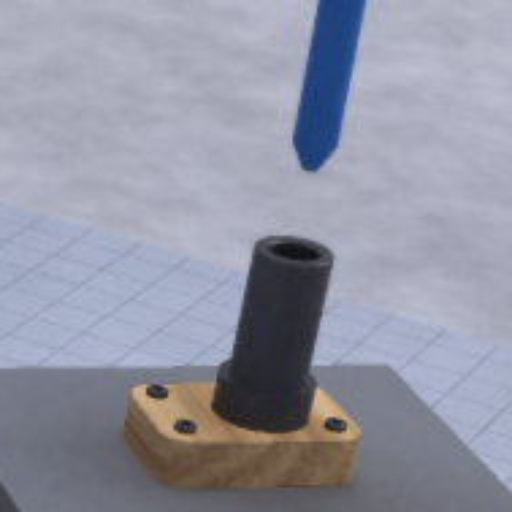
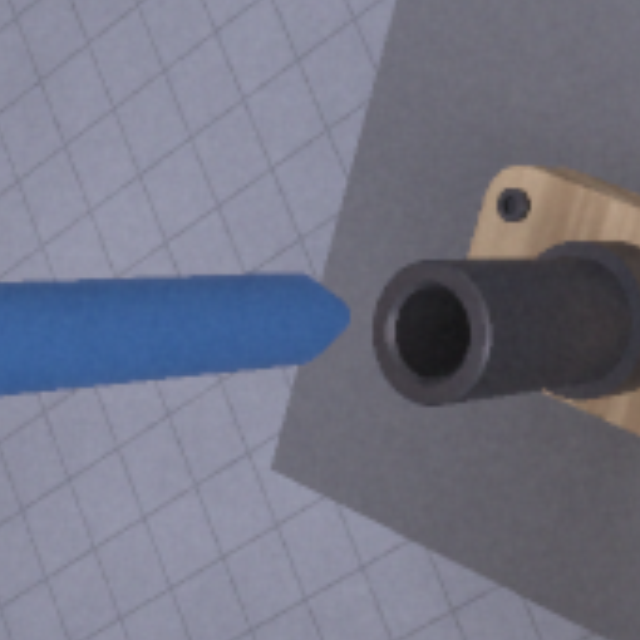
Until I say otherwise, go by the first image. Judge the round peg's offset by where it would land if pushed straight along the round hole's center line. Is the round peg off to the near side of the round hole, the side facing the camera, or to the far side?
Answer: far
